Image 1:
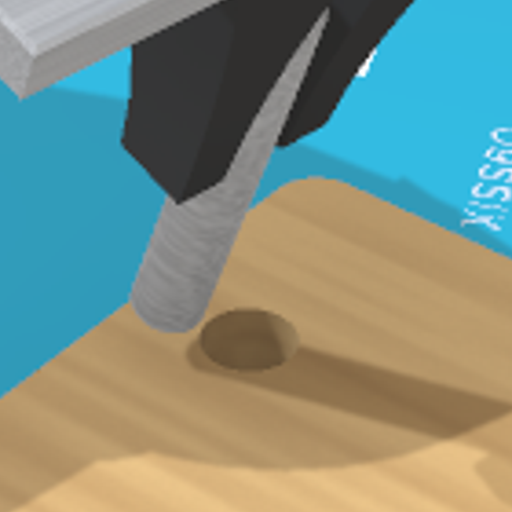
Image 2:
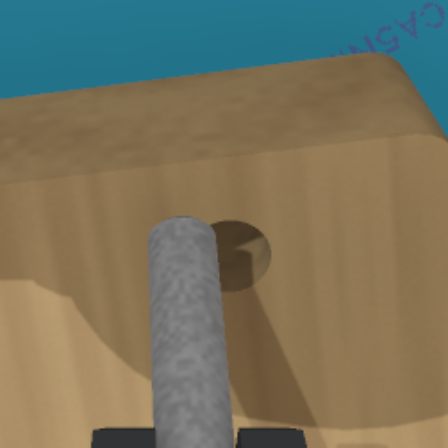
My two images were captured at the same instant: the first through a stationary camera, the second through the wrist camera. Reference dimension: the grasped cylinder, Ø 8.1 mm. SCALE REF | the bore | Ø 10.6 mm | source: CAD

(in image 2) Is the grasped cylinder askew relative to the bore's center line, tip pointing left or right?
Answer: right

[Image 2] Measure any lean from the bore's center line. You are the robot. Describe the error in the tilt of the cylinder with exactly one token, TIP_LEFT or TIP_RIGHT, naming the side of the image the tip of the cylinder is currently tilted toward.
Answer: TIP_RIGHT

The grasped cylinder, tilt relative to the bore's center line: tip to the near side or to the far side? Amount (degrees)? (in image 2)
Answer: 19 degrees to the near side

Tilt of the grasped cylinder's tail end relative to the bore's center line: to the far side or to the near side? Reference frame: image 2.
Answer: far side

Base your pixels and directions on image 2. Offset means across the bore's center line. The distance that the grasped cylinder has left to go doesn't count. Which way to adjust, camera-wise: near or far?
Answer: Far.

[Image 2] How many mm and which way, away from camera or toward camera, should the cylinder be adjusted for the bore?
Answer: 7 mm away from the camera.
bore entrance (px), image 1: (249, 339)
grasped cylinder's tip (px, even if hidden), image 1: (165, 307)
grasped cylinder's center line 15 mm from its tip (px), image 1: (200, 220)
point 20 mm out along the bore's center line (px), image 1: (253, 186)
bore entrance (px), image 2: (229, 256)
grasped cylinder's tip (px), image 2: (181, 232)
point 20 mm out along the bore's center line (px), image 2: (247, 363)
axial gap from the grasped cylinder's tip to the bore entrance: 4 mm
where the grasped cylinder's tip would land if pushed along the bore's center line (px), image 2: (179, 213)
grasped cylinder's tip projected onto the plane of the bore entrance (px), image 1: (165, 338)
